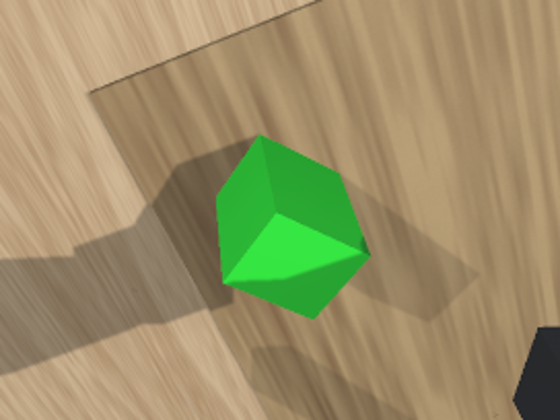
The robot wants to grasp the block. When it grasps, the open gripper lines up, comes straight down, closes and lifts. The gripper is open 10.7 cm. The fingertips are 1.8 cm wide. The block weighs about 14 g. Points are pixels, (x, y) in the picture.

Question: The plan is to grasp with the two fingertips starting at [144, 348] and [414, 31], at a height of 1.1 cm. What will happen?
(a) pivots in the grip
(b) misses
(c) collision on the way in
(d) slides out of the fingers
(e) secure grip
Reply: e
